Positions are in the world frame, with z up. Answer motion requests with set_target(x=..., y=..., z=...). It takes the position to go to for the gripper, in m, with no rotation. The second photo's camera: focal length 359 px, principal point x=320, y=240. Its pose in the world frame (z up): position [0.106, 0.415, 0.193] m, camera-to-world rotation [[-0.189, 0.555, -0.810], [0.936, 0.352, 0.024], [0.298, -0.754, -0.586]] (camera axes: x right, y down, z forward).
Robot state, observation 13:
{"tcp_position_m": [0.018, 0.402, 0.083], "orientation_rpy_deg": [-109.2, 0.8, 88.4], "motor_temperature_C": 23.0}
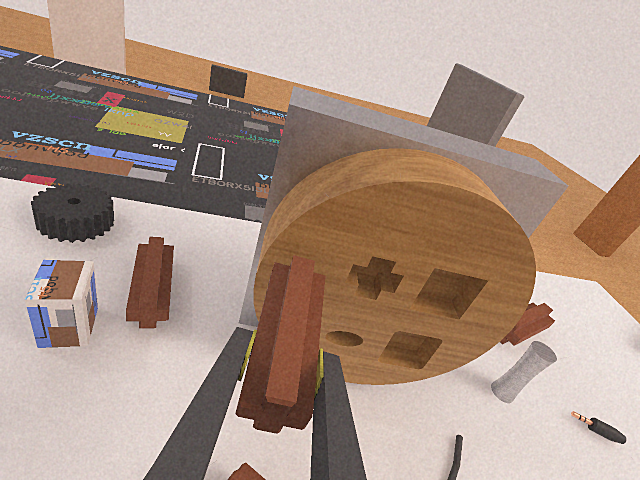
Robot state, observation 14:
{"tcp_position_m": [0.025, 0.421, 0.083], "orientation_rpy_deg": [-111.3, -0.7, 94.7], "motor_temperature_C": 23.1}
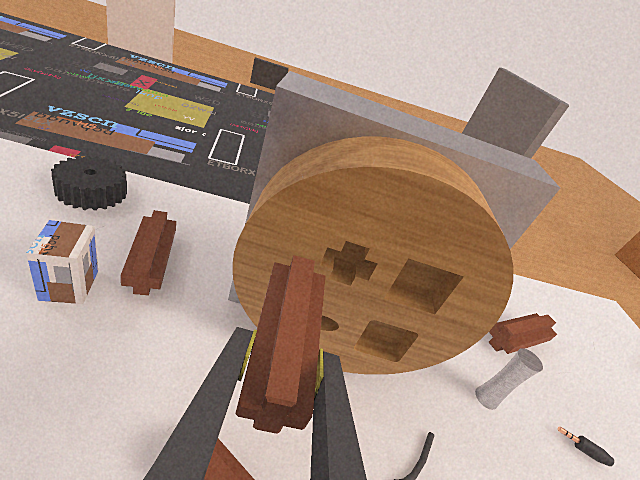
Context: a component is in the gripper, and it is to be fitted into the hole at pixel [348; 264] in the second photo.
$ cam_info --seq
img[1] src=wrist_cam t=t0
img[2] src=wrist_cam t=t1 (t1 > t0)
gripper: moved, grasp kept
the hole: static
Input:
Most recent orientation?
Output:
[-111.3, -0.7, 94.7]

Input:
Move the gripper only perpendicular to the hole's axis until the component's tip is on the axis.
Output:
set_target(x=0.023, y=0.443, z=0.084)
